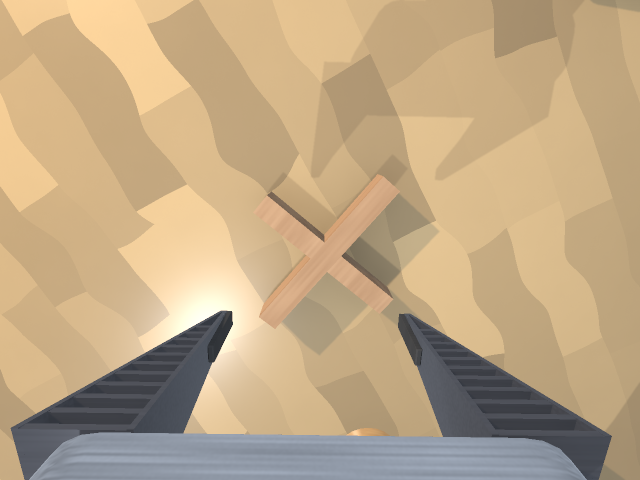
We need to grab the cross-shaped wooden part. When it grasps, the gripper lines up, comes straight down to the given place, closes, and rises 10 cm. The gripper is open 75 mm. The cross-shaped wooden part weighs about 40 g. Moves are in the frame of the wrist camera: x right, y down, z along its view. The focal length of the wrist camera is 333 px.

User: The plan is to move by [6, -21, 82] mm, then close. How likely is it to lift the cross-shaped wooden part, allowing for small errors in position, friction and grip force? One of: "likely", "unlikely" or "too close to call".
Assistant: likely
